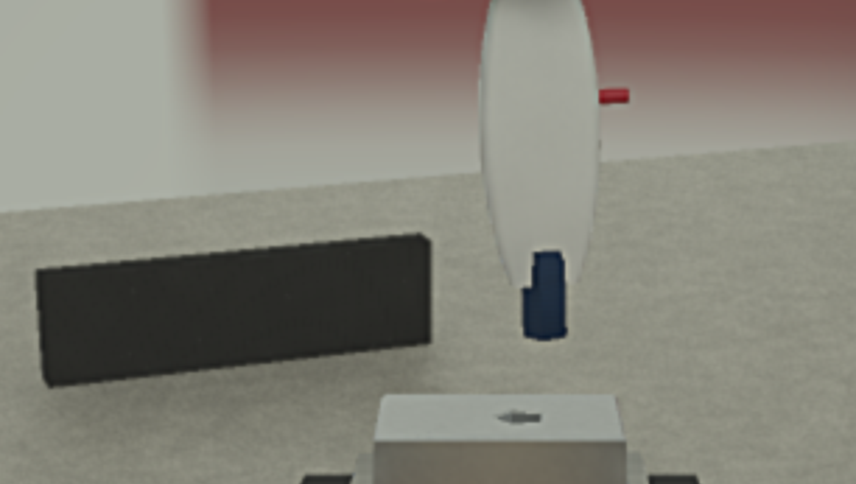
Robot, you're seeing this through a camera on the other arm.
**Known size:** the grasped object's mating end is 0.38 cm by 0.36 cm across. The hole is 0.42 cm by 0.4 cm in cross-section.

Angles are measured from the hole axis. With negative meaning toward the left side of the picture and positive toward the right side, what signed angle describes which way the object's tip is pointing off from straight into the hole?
+2°
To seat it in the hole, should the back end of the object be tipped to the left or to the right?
right
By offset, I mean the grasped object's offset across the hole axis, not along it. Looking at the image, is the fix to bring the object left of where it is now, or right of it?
The fix is to bring it left.
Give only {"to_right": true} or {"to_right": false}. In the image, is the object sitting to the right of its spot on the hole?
{"to_right": true}
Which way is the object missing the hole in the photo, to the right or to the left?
It's missing it to the right.
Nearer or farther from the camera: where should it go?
farther
